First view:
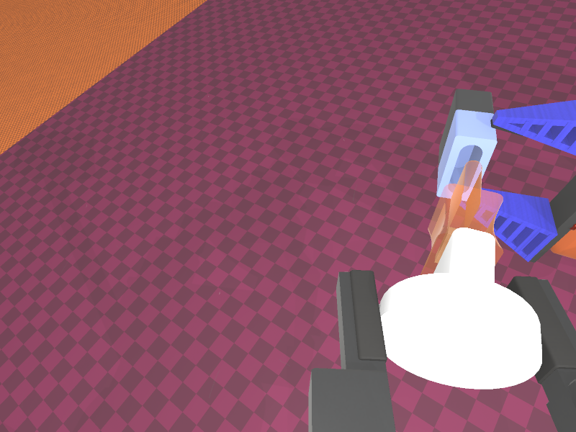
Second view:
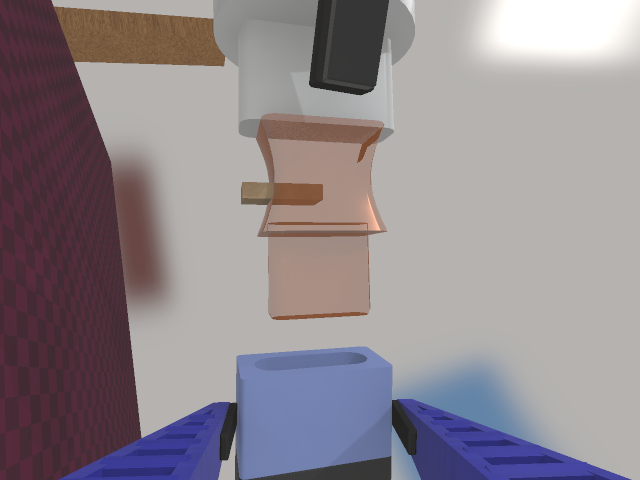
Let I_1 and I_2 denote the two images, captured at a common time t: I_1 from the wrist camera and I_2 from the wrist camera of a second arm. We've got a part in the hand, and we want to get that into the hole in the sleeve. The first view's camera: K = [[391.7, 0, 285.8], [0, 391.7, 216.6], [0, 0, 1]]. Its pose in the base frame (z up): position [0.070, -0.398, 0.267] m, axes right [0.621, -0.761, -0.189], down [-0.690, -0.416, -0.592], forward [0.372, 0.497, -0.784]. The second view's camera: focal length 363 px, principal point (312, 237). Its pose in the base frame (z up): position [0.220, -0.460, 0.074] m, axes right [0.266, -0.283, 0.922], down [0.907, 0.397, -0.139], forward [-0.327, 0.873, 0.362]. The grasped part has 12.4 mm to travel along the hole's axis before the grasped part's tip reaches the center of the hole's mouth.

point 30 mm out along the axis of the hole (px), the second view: (313, 253)
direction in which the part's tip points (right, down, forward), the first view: [0.35, -0.70, 0.63]
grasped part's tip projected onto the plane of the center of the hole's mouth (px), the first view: (465, 167)

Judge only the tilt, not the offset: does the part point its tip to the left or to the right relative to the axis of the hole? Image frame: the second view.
right

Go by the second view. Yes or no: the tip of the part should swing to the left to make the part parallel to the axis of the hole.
yes
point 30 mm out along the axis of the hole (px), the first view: (465, 210)
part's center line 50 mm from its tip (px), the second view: (317, 141)
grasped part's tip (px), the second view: (320, 315)
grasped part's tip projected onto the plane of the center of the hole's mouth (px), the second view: (320, 359)

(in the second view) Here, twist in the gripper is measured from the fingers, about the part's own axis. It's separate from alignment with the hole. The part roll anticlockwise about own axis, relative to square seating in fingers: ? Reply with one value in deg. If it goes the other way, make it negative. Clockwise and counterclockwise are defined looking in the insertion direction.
1.2

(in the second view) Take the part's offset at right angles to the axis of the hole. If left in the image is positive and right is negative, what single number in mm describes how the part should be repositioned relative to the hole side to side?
+2.2 mm

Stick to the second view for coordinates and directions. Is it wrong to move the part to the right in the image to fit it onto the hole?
Yes
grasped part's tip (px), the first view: (465, 182)

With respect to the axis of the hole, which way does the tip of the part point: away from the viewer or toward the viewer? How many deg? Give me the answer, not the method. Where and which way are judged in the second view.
toward, 3.3 degrees
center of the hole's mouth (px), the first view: (464, 170)
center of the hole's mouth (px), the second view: (312, 360)
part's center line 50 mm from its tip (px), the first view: (458, 260)

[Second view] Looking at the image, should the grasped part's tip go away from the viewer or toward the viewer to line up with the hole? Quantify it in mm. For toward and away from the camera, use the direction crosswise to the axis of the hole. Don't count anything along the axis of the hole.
toward, 0.8 mm
